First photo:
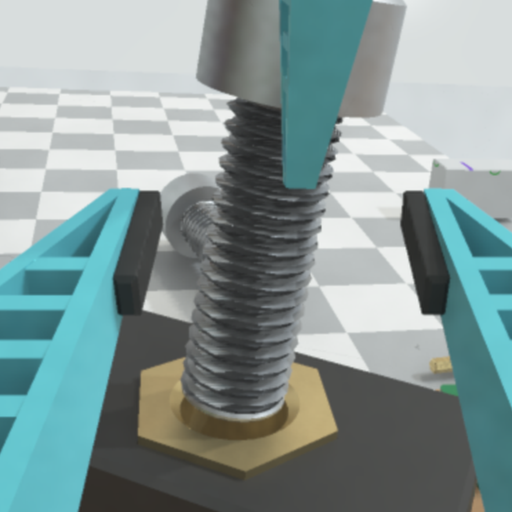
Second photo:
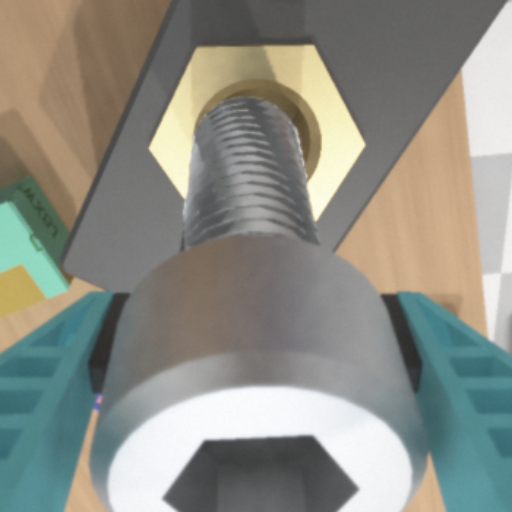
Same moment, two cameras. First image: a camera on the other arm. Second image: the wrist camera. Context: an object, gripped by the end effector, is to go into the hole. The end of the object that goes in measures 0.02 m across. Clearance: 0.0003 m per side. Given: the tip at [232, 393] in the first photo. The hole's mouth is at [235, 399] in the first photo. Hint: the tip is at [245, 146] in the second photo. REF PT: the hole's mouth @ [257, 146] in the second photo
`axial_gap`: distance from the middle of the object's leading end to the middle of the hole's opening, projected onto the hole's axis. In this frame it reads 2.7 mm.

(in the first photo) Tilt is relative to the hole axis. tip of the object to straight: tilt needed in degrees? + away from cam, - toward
+2°
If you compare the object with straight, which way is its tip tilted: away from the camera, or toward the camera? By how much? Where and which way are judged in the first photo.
Toward the camera, 2 degrees
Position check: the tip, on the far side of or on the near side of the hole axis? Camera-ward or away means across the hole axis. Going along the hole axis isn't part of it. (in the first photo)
near side
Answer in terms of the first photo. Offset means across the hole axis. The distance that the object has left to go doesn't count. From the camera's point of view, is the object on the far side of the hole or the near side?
The near side
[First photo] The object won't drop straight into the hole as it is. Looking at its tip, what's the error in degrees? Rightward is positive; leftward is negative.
-6°
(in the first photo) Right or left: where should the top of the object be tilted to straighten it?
left
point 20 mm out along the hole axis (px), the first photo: [241, 304]
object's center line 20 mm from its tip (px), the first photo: [251, 295]
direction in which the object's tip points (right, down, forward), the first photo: [-0.19, 0.94, 0.29]
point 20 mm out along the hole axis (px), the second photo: [257, 184]
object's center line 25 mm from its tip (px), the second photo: [248, 213]
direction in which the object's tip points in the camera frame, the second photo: [-0.04, -0.61, 0.79]
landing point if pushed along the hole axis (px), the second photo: [246, 142]
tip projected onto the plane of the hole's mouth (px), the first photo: [231, 406]
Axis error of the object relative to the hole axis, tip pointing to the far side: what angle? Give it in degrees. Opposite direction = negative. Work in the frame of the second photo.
-6
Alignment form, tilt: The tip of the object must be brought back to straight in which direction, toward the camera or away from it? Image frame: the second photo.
The tip must be brought back 6° away from the camera.
